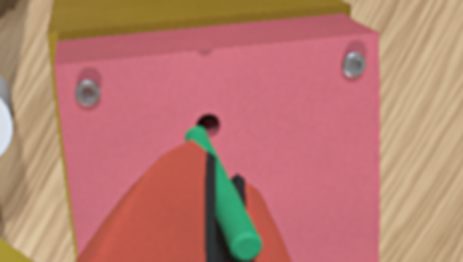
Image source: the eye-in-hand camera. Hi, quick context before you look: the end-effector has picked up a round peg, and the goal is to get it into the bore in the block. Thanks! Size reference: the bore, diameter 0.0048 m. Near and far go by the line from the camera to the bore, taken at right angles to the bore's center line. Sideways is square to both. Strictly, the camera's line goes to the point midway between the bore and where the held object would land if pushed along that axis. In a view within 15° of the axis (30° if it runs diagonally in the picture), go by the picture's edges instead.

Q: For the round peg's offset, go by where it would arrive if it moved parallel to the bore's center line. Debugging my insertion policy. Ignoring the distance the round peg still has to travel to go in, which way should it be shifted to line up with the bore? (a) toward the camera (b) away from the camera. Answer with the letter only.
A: b

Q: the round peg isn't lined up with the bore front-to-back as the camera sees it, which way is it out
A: forward, toward the camera

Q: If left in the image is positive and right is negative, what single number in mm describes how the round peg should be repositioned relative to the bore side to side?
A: -2.9 mm

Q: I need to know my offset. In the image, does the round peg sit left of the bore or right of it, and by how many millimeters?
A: Left of it, 2.9 mm

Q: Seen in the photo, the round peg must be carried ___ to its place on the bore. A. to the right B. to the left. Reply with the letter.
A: A
